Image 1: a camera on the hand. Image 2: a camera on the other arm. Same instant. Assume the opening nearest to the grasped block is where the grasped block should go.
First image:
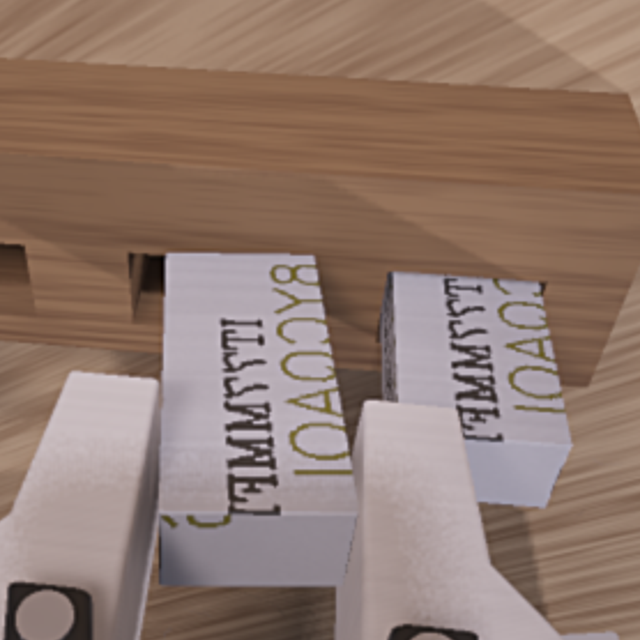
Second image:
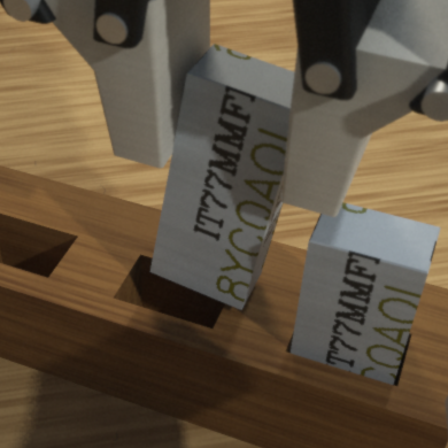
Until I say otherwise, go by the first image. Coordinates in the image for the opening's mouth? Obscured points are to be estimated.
(203, 295)

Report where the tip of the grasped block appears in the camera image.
(237, 289)

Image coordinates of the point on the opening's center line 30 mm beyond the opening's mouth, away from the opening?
(174, 463)

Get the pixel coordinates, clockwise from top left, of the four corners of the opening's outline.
(127, 252), (280, 263), (275, 335), (132, 324)

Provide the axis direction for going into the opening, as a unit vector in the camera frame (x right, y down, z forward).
[0.11, -0.71, 0.69]

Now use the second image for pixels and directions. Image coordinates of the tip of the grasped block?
(206, 273)

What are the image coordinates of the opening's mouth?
(175, 290)

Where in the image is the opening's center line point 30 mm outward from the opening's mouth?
(175, 168)

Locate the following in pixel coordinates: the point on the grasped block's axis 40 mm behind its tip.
(250, 96)

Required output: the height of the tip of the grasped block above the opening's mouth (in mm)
2.8 mm

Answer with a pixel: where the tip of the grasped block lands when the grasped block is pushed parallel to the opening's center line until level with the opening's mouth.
(205, 283)

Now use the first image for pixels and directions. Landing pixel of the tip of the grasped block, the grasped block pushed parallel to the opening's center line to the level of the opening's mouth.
(239, 275)

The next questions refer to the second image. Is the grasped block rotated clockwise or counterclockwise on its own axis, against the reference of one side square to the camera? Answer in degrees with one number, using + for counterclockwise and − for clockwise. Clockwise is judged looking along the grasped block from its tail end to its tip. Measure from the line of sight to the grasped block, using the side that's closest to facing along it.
-12

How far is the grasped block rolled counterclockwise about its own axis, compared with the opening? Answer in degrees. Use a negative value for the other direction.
-1

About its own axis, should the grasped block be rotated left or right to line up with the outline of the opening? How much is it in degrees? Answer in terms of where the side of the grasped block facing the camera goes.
right, 1 degree

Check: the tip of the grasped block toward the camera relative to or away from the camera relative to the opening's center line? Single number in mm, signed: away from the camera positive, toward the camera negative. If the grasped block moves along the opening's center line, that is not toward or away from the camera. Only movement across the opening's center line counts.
1.9

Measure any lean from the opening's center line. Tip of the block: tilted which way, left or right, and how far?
8° to the left

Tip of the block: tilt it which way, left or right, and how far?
8° to the right

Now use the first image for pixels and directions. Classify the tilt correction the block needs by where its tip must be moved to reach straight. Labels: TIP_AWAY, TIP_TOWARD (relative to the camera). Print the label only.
TIP_TOWARD

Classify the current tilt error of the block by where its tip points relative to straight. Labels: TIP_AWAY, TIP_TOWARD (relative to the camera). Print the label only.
TIP_AWAY

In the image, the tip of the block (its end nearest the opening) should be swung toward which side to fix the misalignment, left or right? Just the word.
right

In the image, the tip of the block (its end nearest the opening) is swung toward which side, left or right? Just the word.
left
